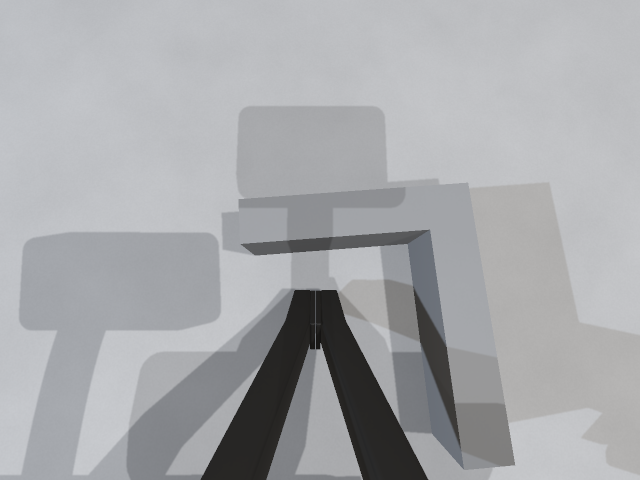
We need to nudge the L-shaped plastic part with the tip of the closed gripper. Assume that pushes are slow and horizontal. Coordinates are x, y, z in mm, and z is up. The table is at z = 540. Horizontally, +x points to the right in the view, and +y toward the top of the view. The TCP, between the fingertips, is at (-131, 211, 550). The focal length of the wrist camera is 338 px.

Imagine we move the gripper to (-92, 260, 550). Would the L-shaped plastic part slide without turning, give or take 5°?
No

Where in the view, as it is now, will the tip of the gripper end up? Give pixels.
(415, 176)

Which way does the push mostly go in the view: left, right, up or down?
up

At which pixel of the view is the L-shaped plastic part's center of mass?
(398, 275)
